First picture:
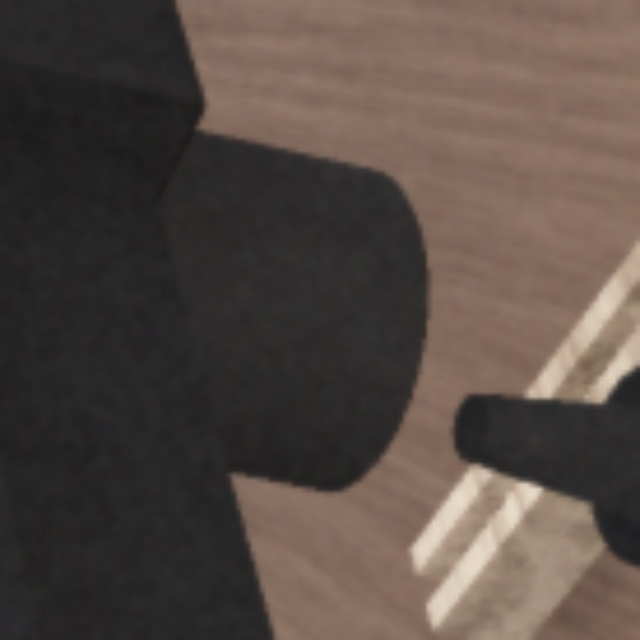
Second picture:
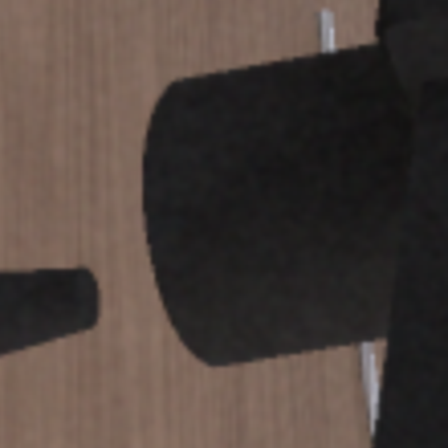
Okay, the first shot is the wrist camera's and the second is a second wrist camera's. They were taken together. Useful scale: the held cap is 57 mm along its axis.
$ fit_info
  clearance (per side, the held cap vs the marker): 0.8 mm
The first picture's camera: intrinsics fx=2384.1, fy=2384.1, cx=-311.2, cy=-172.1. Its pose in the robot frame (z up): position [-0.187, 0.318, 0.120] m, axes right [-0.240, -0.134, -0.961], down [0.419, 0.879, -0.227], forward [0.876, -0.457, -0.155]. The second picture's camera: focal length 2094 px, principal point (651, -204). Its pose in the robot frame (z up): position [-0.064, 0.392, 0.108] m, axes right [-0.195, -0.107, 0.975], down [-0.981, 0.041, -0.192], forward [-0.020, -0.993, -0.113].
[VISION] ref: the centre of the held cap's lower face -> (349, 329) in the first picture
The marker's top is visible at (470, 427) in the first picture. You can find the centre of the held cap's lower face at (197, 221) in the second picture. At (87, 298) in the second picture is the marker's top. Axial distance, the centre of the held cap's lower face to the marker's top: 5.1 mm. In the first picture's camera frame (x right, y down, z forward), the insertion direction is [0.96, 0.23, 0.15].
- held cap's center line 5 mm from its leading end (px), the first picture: (253, 308)
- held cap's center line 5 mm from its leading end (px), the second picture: (285, 206)
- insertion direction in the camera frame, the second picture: [-0.97, 0.19, 0.11]
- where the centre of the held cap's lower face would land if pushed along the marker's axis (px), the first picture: (446, 349)
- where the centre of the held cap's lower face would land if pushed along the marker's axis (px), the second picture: (108, 237)
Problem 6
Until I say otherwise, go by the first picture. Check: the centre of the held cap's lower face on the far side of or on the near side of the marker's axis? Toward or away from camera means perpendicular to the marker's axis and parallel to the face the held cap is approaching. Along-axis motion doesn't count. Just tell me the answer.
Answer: far side
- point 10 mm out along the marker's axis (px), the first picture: (273, 386)
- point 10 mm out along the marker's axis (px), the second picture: (269, 266)
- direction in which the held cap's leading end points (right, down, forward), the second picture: [-0.97, 0.19, 0.11]
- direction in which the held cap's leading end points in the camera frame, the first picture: [0.96, 0.23, 0.15]
